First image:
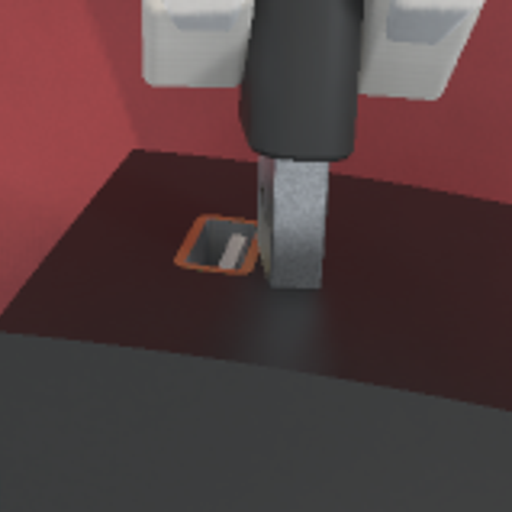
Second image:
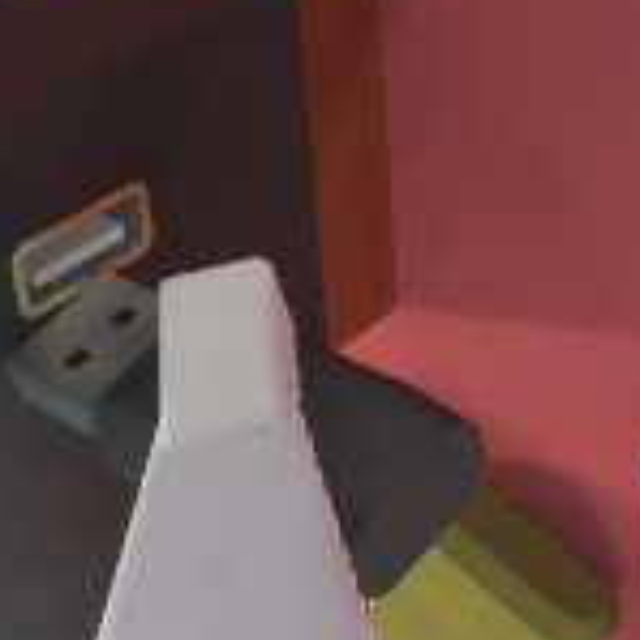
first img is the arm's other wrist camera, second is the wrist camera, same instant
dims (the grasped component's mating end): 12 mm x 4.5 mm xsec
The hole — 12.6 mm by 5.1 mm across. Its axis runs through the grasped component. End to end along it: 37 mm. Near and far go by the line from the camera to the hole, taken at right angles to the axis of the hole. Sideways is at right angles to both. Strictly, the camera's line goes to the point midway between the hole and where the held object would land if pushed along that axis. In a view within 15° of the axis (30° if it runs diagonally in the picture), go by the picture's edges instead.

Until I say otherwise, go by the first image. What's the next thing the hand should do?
Twist the grasped component 13° clockwise, as seen from its tail end. Move the grasped component 6 mm to the left and 4 mm away from the viewer. Then slide it straight in.

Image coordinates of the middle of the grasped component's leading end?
[286, 264]

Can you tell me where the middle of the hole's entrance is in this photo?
[223, 243]

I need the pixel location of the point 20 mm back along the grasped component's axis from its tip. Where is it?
[298, 48]

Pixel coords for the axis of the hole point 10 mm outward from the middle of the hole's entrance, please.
[229, 142]

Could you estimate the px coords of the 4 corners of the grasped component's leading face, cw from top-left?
[255, 239], [303, 241], [320, 291], [268, 289]

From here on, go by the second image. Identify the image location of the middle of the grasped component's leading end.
[64, 333]

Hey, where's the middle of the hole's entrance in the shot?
[84, 249]

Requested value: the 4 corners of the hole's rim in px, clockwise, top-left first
[20, 256], [137, 190], [144, 242], [30, 309]

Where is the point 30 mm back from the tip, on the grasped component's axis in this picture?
[341, 471]

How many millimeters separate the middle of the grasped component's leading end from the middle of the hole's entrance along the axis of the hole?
0 mm

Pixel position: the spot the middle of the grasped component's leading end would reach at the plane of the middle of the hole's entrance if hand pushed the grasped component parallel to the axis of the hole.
[62, 332]

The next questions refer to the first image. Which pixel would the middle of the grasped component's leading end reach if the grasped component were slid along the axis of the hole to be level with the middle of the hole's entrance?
[286, 266]

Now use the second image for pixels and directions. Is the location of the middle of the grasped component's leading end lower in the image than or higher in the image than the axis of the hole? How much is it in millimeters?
Lower, 7 mm
